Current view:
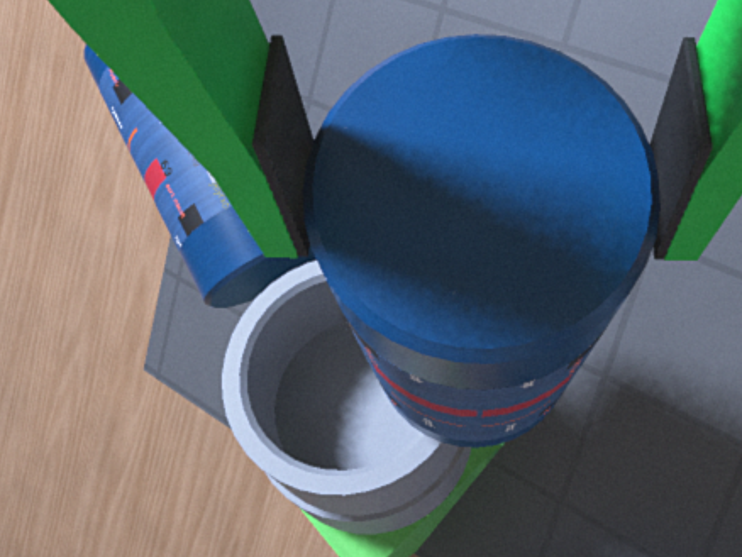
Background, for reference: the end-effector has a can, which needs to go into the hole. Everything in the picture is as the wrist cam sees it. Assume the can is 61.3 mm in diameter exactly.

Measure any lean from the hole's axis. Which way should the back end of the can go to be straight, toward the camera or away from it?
Away from the camera, by 6°.
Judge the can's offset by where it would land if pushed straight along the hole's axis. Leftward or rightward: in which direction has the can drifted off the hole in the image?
Rightward
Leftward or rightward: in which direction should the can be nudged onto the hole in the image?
Leftward
